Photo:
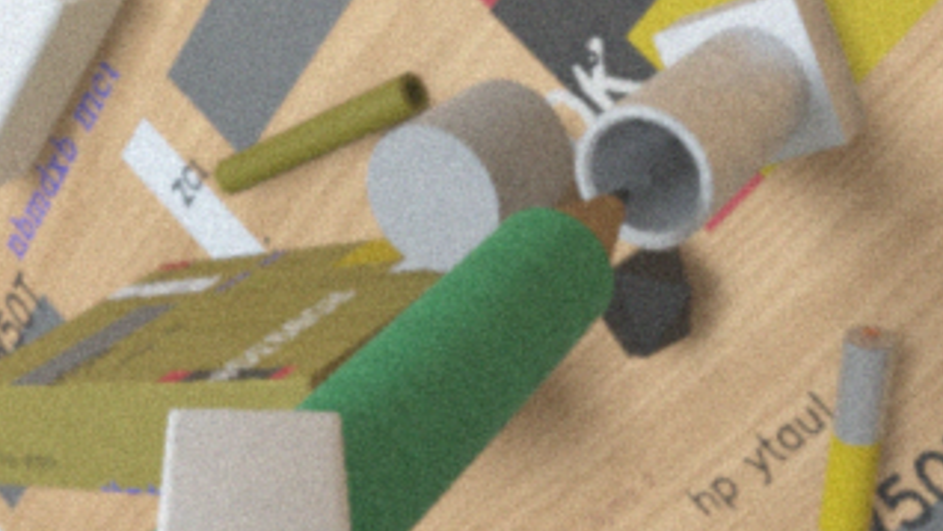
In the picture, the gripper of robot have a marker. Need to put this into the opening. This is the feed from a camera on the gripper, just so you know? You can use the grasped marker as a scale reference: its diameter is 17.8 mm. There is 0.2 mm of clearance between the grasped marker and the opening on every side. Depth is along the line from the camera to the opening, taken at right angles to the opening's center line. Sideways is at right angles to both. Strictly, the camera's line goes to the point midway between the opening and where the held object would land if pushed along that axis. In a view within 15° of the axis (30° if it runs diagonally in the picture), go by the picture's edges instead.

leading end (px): (624, 193)
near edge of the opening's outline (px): (682, 145)
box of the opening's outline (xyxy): [588, 121, 698, 235]
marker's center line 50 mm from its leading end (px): (469, 353)
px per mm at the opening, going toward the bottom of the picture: 6.7
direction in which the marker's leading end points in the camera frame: [0.54, -0.35, 0.77]
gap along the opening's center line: 6 mm
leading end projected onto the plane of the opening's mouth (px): (642, 178)
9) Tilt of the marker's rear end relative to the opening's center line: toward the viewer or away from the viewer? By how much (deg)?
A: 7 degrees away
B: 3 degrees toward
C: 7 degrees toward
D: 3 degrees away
B
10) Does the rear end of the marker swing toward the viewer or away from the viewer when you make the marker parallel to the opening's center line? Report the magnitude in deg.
away, 3 degrees
